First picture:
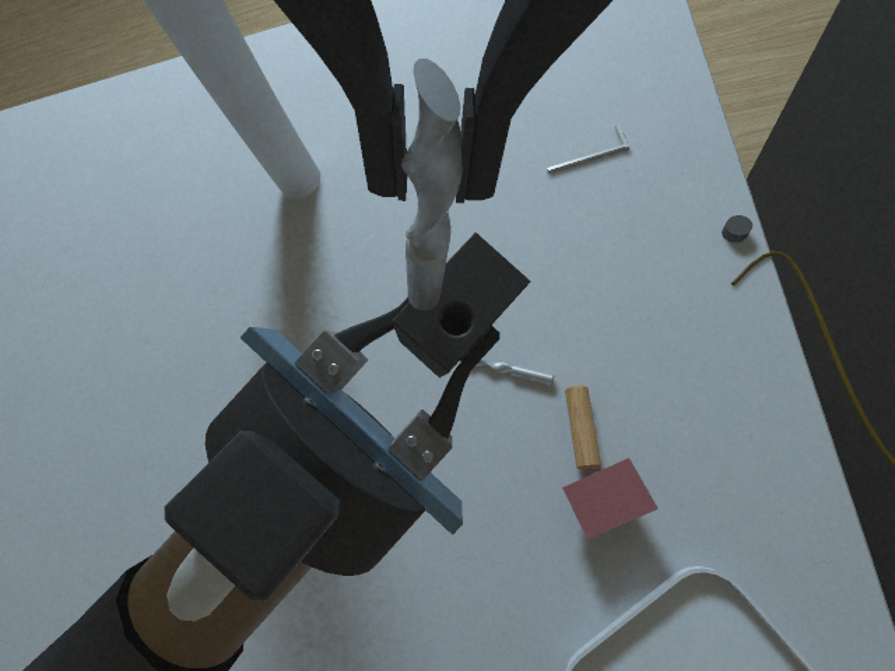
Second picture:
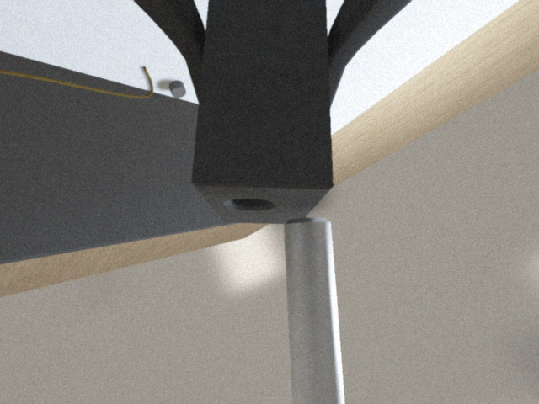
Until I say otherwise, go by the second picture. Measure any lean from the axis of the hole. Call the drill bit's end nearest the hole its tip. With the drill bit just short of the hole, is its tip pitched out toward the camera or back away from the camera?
Out toward the camera

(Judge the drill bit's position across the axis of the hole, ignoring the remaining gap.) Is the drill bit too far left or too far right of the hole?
right

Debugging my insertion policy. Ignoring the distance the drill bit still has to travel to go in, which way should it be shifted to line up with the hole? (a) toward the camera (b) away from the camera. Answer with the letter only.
b

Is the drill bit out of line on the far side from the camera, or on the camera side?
On the camera side, 1 mm.

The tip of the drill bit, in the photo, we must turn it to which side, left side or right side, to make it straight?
right

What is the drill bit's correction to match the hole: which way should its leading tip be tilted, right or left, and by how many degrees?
Right, 3 degrees

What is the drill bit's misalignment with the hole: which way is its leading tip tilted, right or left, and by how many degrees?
Left, 3 degrees
